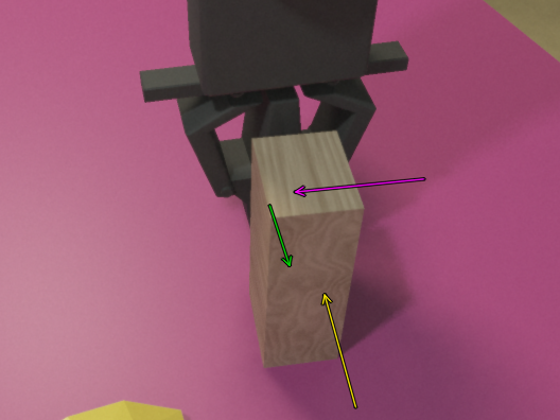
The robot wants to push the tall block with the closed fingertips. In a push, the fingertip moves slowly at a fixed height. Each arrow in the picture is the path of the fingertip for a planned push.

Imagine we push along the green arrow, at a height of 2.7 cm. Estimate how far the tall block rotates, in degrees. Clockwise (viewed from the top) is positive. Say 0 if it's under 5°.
0
